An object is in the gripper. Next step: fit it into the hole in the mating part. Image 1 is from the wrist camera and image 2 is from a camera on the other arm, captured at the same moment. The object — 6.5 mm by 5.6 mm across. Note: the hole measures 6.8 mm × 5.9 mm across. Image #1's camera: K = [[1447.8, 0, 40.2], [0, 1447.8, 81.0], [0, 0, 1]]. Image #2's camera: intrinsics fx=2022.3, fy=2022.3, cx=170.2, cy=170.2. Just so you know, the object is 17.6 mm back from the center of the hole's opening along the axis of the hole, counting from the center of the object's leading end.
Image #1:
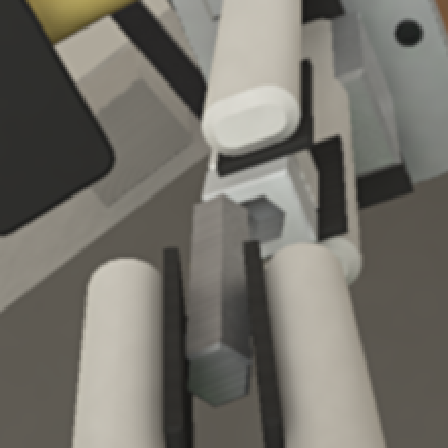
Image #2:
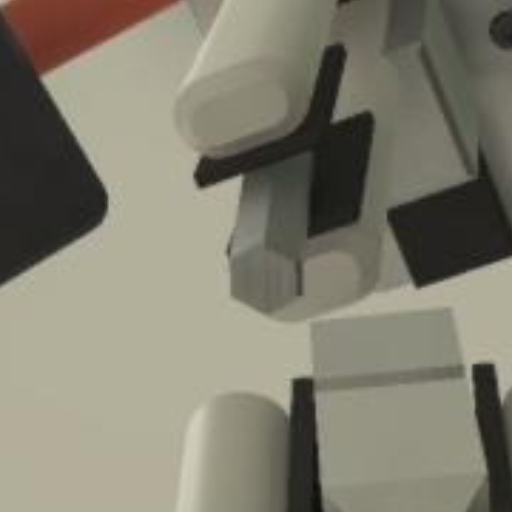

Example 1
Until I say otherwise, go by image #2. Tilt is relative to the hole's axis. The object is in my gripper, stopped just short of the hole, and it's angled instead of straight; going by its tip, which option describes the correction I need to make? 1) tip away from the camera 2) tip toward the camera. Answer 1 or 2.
1
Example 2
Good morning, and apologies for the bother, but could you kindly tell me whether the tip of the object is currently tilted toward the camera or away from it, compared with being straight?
Toward
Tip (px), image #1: [220, 219]
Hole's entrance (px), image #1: [258, 220]
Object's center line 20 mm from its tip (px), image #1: [218, 312]
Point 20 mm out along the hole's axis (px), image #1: [250, 296]
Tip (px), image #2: [265, 280]
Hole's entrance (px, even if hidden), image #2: [386, 379]
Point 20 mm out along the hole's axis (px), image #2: [369, 259]
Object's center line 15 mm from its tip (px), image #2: [274, 210]
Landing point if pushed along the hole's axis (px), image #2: [268, 388]
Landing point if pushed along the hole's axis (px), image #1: [230, 159]
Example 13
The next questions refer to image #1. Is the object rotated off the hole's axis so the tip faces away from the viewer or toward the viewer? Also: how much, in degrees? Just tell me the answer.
1° toward
